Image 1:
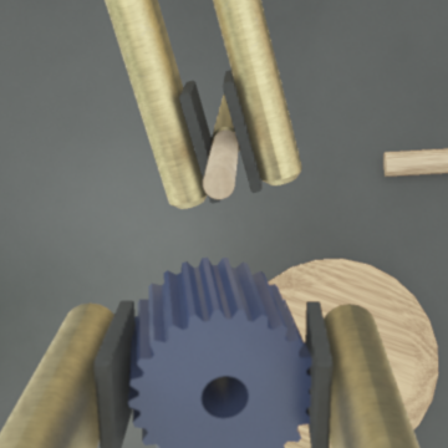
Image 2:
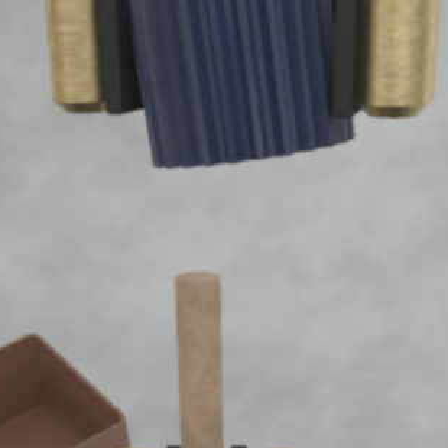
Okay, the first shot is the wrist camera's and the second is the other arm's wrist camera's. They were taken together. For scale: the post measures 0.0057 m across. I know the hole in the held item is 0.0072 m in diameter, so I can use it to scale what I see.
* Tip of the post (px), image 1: [218, 183]
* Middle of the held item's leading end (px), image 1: [212, 333]
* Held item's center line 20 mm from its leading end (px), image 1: [222, 385]
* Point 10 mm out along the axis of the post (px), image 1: [216, 198]
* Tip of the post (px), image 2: [197, 277]
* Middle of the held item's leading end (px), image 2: [253, 151]
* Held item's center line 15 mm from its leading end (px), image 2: [238, 37]
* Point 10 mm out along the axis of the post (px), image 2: [195, 194]
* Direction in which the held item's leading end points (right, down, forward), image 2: [0.14, 0.93, 0.35]
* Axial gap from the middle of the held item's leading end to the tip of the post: 12.3 mm
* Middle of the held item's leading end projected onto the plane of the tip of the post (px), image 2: [254, 238]
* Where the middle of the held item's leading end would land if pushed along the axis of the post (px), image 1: [215, 306]

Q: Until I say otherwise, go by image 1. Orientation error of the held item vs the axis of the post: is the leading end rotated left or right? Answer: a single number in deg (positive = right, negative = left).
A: -8

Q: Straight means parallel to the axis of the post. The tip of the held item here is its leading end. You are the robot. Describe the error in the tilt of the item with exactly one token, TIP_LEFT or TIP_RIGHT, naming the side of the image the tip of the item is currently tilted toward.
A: TIP_LEFT

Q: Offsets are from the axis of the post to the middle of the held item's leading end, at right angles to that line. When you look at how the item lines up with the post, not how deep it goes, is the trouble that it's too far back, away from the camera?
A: Yes

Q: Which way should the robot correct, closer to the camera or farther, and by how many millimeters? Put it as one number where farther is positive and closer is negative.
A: -23.9 mm

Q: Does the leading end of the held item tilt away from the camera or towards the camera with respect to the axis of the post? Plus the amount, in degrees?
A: Away, 1°
